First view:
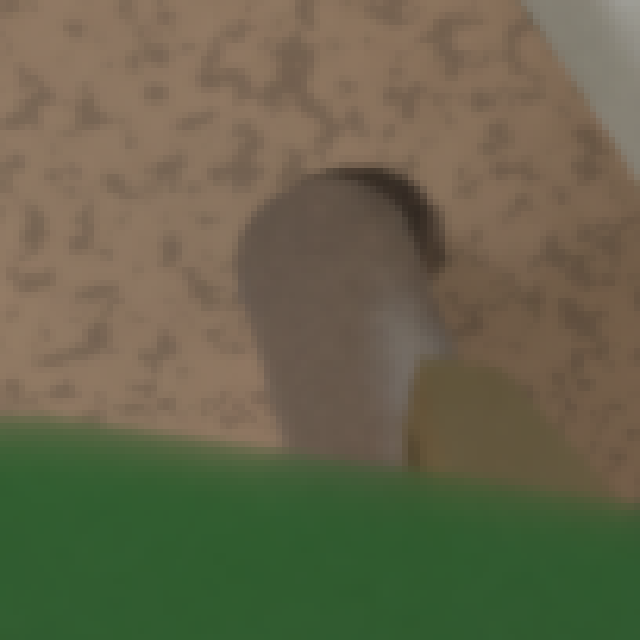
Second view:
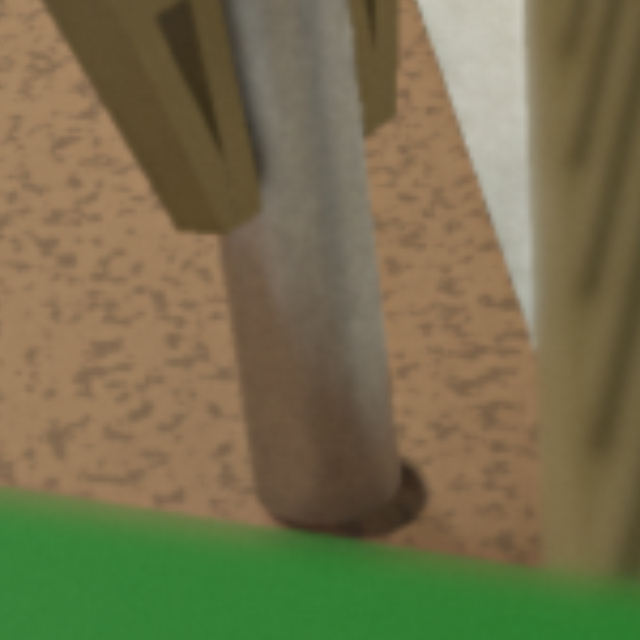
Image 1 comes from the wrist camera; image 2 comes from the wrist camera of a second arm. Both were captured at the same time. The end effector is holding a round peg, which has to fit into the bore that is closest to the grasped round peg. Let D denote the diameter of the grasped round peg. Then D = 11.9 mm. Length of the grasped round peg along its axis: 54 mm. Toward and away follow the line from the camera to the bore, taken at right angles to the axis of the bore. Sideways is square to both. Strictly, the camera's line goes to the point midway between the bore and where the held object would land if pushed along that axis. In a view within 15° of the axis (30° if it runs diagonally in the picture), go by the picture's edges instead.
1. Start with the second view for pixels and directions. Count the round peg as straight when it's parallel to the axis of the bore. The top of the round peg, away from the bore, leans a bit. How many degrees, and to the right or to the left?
4° to the left
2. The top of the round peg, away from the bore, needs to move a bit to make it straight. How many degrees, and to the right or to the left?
4° to the right
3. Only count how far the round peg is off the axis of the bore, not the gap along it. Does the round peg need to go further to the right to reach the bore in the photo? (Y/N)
Y
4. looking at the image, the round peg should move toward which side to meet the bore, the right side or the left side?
the right side
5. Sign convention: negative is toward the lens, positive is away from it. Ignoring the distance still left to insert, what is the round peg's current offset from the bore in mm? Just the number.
1
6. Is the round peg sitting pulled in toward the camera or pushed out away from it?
Pushed out away from the camera, 1 mm.
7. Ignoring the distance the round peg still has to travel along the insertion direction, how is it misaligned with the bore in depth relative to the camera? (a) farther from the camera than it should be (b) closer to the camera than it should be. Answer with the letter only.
a
